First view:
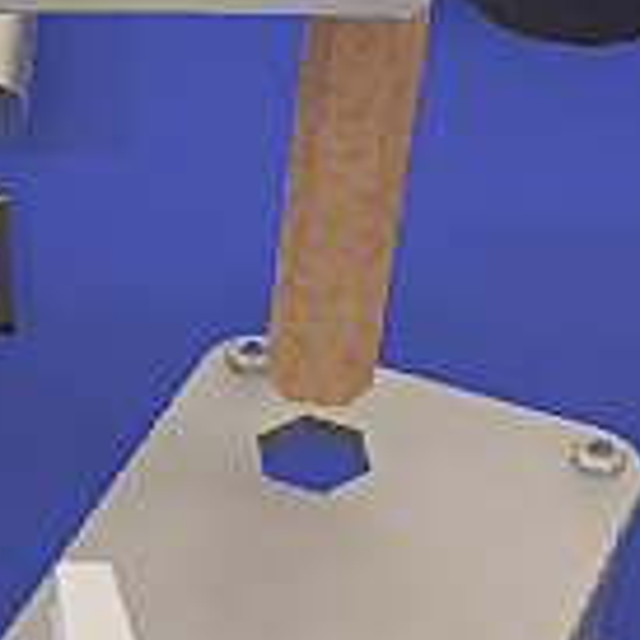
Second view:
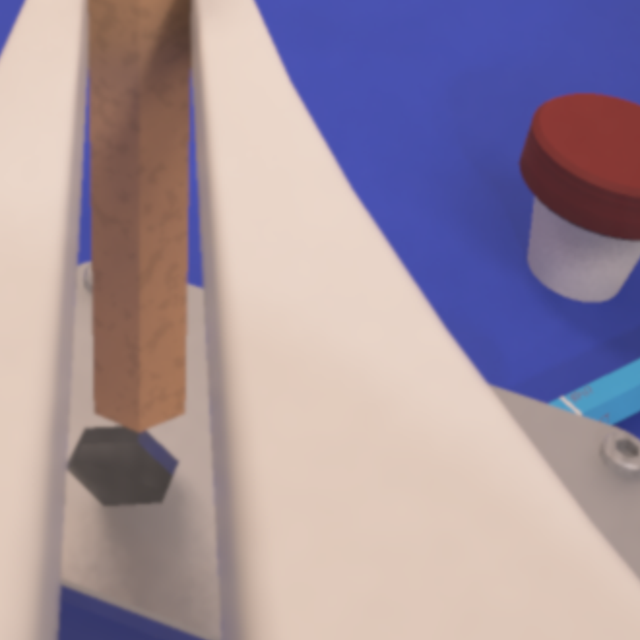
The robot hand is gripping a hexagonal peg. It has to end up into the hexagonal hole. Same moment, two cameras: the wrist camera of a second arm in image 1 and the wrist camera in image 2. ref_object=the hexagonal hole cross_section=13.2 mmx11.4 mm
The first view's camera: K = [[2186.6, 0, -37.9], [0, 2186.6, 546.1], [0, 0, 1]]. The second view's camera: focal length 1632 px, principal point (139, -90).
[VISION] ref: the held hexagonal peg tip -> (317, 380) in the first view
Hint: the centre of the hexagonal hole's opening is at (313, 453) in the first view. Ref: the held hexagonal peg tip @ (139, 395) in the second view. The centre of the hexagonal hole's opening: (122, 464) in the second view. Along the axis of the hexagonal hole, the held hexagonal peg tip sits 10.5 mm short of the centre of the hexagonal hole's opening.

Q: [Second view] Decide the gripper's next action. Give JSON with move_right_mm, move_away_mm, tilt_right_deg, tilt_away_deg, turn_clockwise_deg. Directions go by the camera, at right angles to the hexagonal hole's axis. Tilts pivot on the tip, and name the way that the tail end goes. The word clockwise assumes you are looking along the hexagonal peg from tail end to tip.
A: {"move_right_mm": -0.3, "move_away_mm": 0.0, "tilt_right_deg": 9, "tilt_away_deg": -2, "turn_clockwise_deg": 18}
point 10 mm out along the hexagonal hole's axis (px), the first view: (318, 382)
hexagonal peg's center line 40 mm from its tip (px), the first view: (367, 18)
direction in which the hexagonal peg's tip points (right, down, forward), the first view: [-0.02, 0.81, 0.59]
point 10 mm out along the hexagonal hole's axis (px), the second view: (136, 398)
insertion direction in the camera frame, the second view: [-0.15, 0.88, 0.46]
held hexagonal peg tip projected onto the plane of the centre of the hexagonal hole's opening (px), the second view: (125, 465)
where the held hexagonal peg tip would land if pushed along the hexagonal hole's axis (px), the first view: (312, 455)

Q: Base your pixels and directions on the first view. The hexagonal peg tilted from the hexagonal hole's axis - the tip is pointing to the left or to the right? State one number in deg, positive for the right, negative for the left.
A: -3

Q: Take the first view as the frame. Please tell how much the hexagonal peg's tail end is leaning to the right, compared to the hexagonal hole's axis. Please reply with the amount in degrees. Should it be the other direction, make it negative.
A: +3
